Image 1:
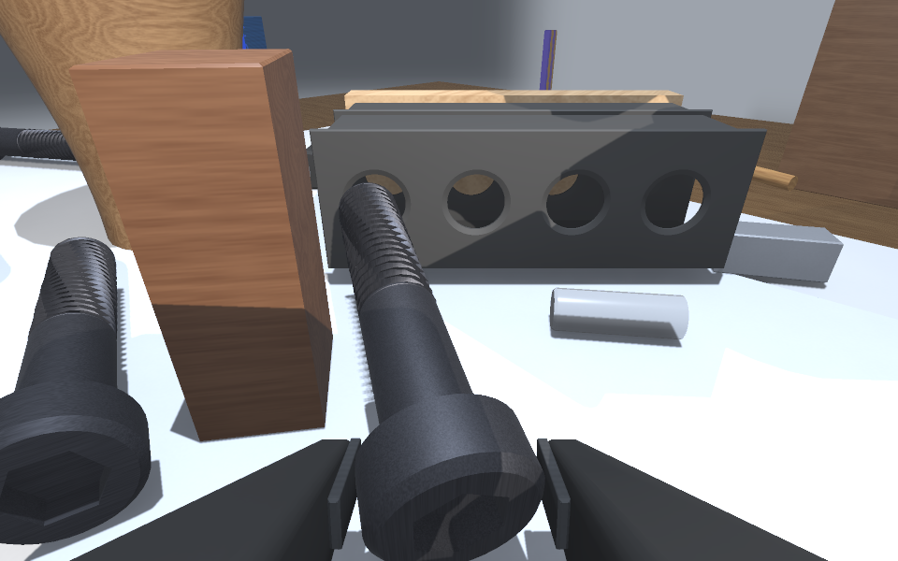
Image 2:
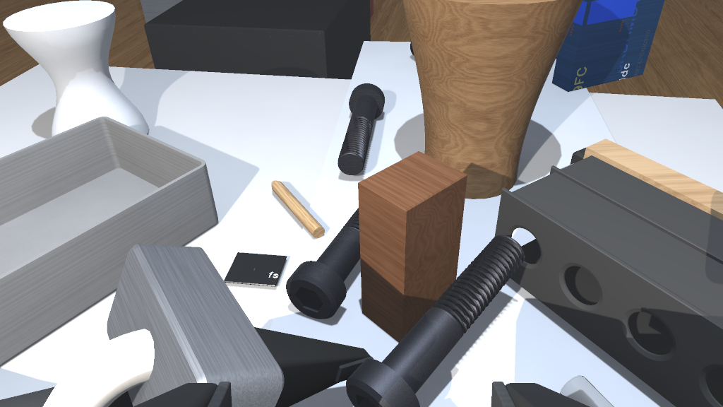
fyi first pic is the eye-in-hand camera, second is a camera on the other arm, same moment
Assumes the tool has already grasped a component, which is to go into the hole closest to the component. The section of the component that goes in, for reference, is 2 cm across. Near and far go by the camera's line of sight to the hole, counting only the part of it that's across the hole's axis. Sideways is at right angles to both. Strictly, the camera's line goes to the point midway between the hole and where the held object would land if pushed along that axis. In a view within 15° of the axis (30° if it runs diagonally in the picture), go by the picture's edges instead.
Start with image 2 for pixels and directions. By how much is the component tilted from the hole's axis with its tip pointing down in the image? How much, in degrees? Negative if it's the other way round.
-16

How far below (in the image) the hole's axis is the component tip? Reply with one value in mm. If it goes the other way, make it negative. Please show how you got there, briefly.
Tip at (508,249), hole at (523,247)
Gap along the axis ≈ 9.9 mm
Pushed straight in, it lands at (521,242)
Its miss has a component of 5.0 px up in the image
Scale that way ≈ 1.92 px/mm
Offset = 5.0 / 1.92 = 2.6 mm
Answer: -2.6

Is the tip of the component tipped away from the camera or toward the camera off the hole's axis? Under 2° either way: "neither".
Away
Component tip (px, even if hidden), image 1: (367,207)
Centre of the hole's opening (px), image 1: (376,203)
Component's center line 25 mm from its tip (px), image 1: (378,244)
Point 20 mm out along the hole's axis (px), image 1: (368,224)
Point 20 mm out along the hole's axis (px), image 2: (496,261)
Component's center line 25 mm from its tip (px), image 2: (483,278)
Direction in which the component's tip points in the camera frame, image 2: [0.65, -0.54, 0.53]
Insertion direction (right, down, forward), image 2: [0.84, -0.34, 0.43]
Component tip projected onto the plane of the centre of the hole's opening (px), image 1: (371,198)

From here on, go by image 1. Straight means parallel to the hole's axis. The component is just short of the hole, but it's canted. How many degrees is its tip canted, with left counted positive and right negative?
+17°

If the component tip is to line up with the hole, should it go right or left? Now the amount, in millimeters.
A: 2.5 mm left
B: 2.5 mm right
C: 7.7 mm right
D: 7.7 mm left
B

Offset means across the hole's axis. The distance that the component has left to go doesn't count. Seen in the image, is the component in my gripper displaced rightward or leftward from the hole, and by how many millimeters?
Leftward, 2.5 mm
